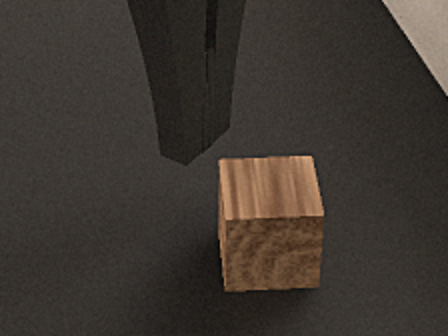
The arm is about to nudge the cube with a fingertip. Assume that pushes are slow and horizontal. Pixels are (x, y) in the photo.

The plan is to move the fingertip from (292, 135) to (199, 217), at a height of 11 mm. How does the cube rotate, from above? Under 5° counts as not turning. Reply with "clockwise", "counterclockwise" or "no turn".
counterclockwise
